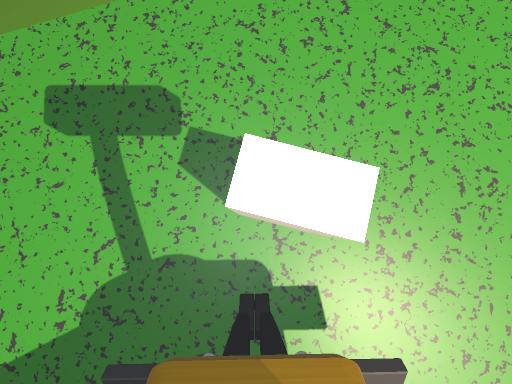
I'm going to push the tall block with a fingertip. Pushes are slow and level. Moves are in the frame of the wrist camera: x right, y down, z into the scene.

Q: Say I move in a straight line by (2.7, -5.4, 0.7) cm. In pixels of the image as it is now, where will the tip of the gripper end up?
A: (300, 203)

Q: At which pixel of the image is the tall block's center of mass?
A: (286, 198)

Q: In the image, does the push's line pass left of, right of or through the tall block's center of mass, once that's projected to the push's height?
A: Right of it

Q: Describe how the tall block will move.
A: It slides, and turns counterclockwise by about 35° (seen from above).
